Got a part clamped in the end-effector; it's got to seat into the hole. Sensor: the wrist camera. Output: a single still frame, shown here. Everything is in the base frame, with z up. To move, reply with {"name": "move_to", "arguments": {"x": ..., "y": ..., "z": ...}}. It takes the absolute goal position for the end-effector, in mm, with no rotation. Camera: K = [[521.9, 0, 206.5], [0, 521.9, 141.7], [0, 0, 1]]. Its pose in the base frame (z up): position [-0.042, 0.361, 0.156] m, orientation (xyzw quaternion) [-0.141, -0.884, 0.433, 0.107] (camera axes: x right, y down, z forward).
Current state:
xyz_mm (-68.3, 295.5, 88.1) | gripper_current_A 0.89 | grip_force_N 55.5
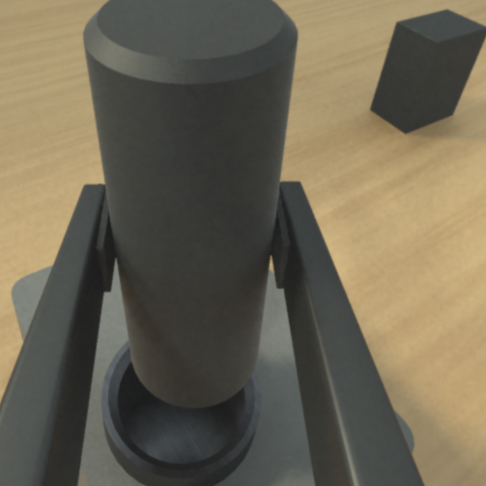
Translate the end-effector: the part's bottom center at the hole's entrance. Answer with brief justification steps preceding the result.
Now at (-68.3, 295.5, 88.1)
Move by (3.4, 2.6, -11.2)
x: -68.3 + 3.4 = -64.9
y: 295.5 + 2.6 = 298.1
z: 88.1 - 11.2 = 76.9
So: {"name": "move_to", "arguments": {"x": -64.9, "y": 298.1, "z": 76.9}}

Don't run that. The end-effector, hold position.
{"name": "move_to", "arguments": {"x": -68.3, "y": 295.5, "z": 88.1}}

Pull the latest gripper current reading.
0.89 A
